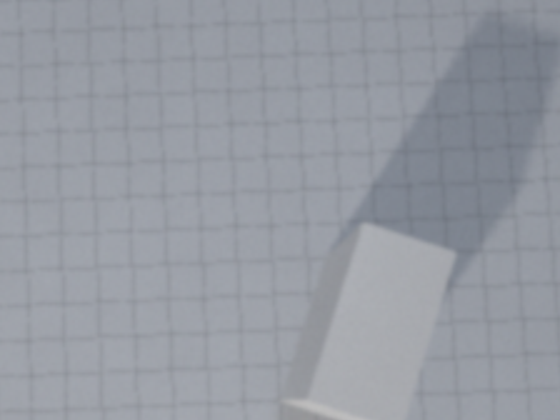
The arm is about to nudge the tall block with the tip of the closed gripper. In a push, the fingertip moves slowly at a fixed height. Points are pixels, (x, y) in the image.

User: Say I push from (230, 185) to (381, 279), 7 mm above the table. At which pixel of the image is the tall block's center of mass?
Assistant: (359, 333)

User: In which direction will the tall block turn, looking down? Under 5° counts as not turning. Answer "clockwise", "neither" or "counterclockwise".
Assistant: clockwise
